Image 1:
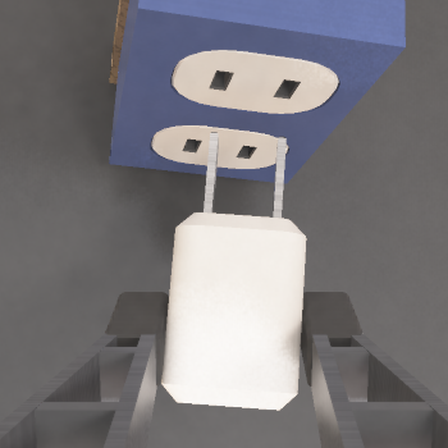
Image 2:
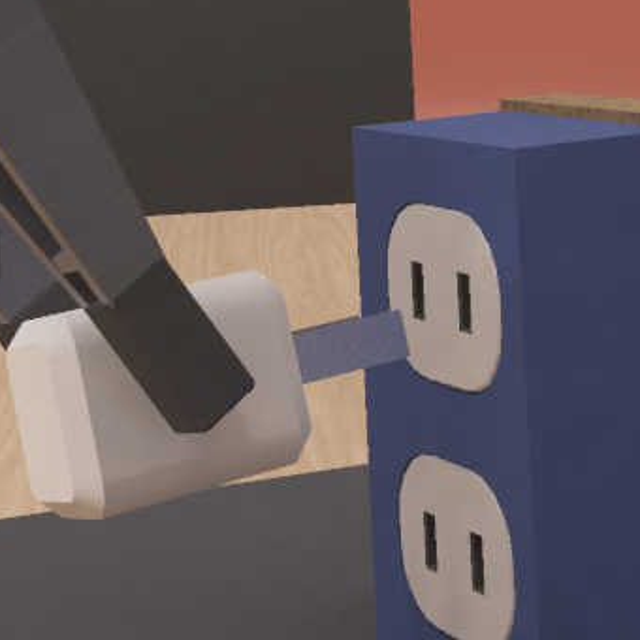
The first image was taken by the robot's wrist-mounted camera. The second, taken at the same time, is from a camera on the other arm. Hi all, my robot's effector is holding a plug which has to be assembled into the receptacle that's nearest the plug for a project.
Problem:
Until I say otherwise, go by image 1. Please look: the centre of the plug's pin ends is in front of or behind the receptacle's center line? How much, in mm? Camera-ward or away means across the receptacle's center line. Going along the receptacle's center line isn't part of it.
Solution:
4 mm behind
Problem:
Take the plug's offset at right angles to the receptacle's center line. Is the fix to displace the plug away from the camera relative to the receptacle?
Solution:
No
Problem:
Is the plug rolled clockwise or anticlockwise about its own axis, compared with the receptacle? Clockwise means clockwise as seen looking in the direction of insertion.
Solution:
anticlockwise
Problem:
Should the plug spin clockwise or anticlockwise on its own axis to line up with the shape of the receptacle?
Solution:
clockwise
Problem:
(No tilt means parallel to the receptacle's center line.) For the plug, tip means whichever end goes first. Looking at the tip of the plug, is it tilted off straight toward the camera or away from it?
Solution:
Toward
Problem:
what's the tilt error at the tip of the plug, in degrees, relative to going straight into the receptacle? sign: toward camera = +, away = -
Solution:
+5°
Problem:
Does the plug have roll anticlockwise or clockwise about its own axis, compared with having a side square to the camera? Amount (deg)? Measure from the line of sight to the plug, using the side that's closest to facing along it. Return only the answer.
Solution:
1° anticlockwise
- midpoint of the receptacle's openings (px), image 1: (254, 85)
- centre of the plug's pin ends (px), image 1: (248, 138)
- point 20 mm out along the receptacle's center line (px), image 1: (249, 185)
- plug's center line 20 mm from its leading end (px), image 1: (240, 242)
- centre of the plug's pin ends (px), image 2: (383, 335)
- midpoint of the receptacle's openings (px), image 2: (440, 296)
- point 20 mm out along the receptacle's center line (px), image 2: (311, 316)
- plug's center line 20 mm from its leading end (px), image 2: (250, 369)
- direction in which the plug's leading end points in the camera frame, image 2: [0.86, -0.13, 0.49]
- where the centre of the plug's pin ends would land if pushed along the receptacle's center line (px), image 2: (442, 325)
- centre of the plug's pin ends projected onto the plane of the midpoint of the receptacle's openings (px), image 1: (250, 93)
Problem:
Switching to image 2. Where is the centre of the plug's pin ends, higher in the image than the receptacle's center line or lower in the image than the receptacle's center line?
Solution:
lower
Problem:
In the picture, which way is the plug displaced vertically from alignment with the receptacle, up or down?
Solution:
Down
